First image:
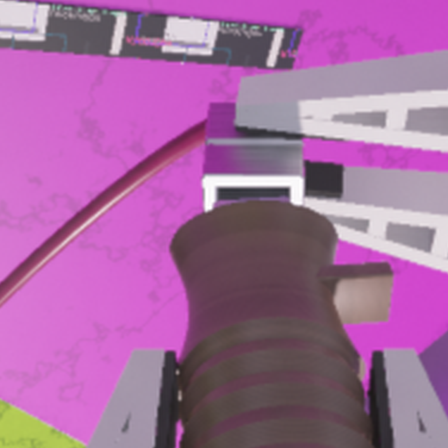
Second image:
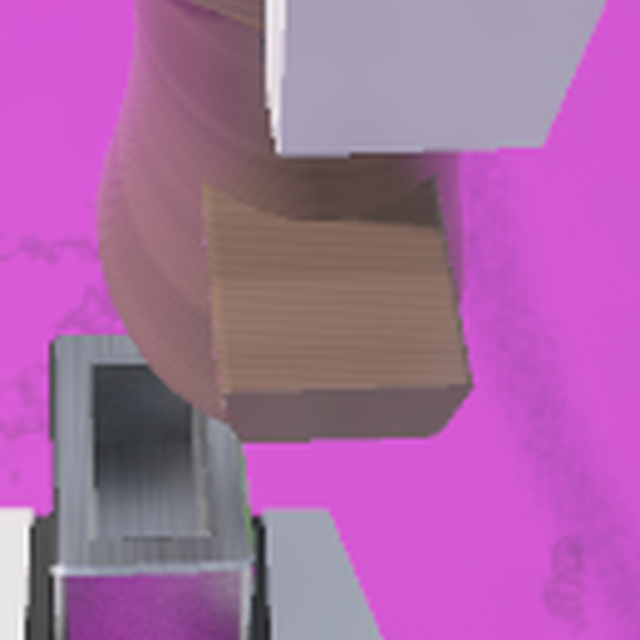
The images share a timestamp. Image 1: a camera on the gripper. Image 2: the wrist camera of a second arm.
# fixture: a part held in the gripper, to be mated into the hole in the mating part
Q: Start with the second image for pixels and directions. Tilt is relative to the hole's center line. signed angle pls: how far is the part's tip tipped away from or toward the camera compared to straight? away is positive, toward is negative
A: +5°

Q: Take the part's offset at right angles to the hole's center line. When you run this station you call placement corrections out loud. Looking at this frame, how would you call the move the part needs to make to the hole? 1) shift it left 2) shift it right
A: 1

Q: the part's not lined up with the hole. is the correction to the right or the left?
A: to the left

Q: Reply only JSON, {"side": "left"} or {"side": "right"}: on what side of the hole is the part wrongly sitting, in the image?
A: {"side": "right"}

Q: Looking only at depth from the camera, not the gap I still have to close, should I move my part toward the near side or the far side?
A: Toward the near side.
